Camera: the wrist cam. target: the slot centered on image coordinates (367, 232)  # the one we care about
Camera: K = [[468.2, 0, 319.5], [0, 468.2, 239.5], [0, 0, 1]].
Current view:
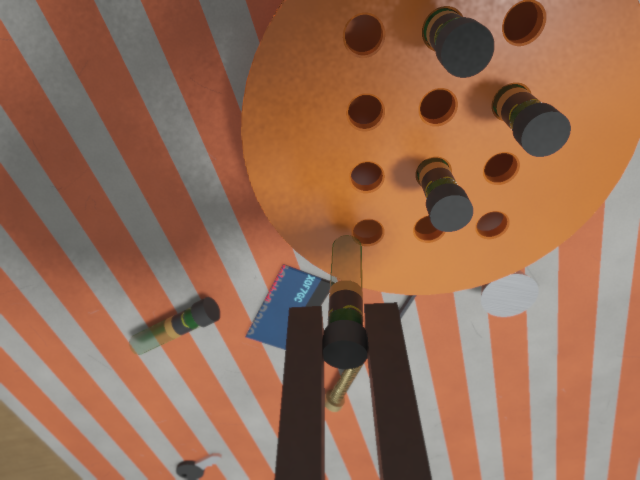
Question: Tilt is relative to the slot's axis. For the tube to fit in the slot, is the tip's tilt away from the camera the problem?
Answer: No
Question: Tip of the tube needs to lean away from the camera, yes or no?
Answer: Yes
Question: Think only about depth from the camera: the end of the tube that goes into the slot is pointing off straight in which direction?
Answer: Toward the camera
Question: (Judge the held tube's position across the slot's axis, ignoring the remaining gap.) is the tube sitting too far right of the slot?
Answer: no
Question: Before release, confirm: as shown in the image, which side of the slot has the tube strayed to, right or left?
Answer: Left
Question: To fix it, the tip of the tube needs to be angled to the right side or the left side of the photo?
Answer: It needs to be angled to the left side.
